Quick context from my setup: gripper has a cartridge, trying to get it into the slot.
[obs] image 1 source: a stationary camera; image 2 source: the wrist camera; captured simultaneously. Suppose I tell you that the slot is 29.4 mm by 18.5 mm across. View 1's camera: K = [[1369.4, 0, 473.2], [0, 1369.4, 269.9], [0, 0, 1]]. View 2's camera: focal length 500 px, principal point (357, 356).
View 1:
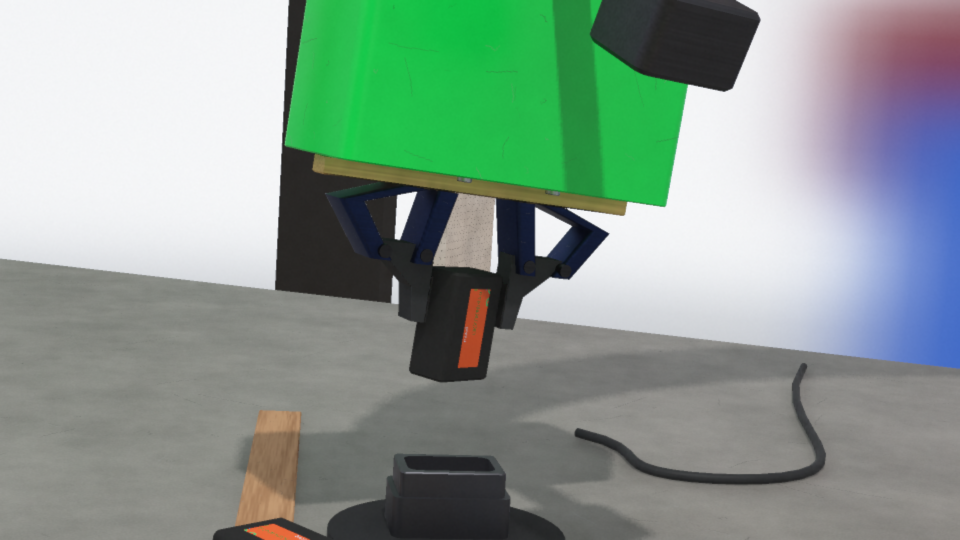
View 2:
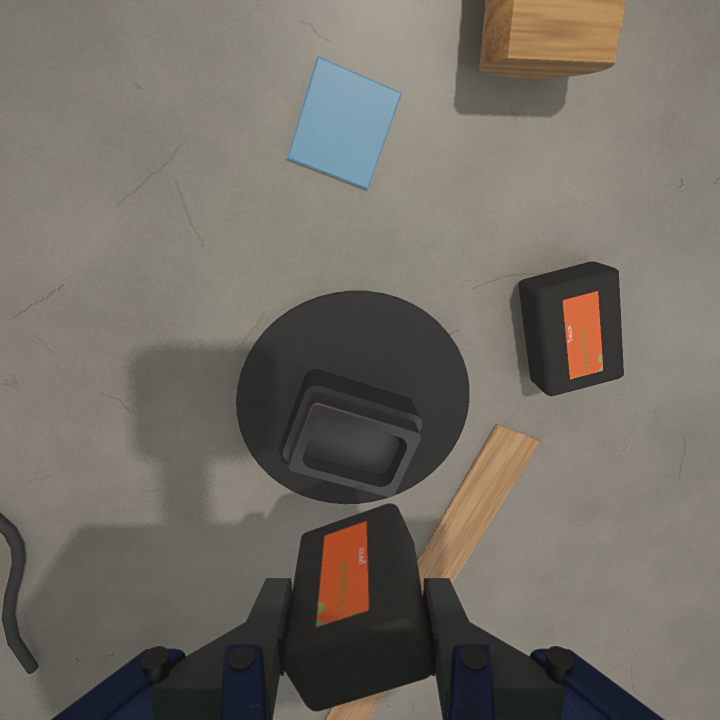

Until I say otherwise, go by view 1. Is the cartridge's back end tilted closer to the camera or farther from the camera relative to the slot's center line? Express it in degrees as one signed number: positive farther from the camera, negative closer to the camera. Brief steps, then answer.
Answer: If it were straight, the cartridge would be seen about 79° from end-on
It's seen about 80° from end-on
Its back end leans 80 - 79 = 1° farther from the camera, so its leading end points closer to the camera
So: 1
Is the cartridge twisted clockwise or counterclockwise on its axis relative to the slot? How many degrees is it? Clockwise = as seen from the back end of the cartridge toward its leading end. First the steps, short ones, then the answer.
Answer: Across its leading end, its midline runs from (432, 371) to (463, 381)
Matched to the slot, that would run from (444, 372) to (450, 380)
So it's rolled about 43° counterclockwise
So: Counterclockwise, 43 degrees
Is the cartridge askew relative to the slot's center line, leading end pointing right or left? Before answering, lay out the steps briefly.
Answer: Leading end at (447, 376)
30 mm back along its center line: (461, 289)
If it were straight, that would be at (452, 288)
The difference has a component of 9.0 px right
At about 2.96 px/mm, that's 9.0 / 2.96 = 3.0 mm
Its back end leans asin(3.0 / 30) = 6° that way, so its leading end points left
So: Left
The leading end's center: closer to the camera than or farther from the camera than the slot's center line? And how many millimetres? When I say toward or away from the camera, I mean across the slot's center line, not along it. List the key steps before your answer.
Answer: View 1: leading end at (447, 376), slot at (449, 463)
View 2: leading end at (357, 539), slot at (355, 452)
Let g be the gap along the axis, d the offset away from view 1's camera, and s the offset to the right in view 1
s ≈ -2.4 mm
In view 1 it looks 29.3 mm out along the axis: 0.97 g + 0.25 d = 29.3
In view 2 it looks -3.1 mm across the axis (right is positive): -0.62 d - 0.79 s = -3.1
Solving: g = 28.1 mm, d = 8.1 mm
So: Farther, 8.1 mm
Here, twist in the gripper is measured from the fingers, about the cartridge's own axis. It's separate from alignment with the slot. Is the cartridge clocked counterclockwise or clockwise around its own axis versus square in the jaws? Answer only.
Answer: Counterclockwise
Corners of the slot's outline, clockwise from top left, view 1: (402, 455), (487, 457), (497, 471), (408, 469)
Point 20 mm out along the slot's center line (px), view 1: (452, 405)
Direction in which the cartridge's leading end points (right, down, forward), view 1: [-0.16, 0.98, 0.10]
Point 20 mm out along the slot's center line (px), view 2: (361, 492)
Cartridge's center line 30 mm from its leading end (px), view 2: (357, 639)
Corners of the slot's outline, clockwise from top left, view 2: (319, 413), (411, 440), (388, 489), (299, 465)
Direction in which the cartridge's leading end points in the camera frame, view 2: [0.00, -0.32, 0.95]
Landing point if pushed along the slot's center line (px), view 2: (349, 476)
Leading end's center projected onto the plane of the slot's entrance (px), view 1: (442, 457)
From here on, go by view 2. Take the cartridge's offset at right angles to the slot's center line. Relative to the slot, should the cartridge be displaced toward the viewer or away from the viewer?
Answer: Toward the viewer
